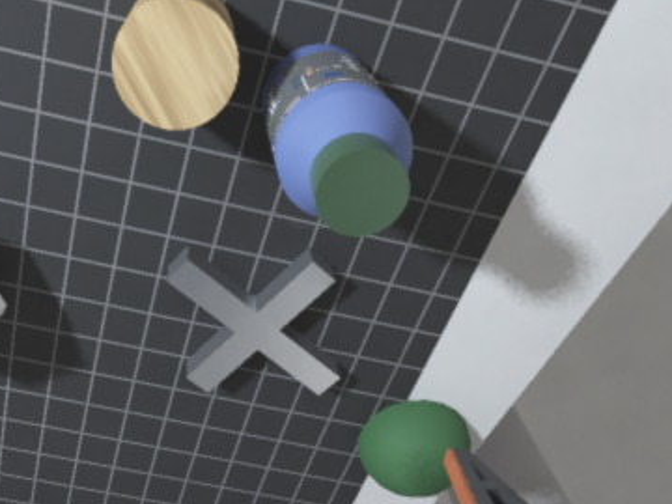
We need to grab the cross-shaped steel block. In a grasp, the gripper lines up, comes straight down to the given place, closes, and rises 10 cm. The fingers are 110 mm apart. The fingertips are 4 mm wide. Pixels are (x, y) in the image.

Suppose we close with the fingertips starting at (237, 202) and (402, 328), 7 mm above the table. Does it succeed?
Yes.
